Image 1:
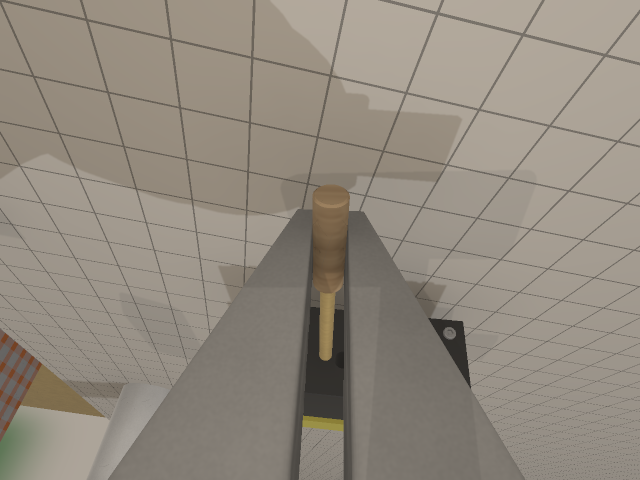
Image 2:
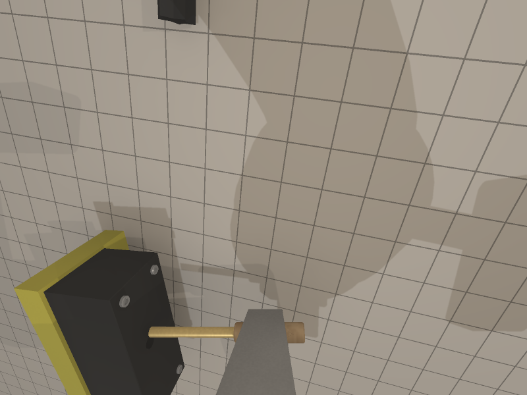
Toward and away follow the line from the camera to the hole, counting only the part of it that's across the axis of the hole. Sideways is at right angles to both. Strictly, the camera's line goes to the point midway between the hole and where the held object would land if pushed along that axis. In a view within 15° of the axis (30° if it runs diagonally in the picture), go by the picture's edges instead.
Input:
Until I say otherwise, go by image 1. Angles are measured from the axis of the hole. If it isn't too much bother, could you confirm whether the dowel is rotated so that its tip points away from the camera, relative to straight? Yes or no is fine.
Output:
No
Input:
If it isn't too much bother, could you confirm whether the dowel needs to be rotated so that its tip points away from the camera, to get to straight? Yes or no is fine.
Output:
Yes
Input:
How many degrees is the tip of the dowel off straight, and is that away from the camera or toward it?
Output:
9°, toward the camera
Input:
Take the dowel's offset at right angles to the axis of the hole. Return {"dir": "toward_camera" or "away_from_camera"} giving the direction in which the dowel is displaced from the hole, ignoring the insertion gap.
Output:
{"dir": "away_from_camera"}
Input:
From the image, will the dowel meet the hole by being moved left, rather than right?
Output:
No
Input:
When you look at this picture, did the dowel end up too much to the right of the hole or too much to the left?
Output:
left
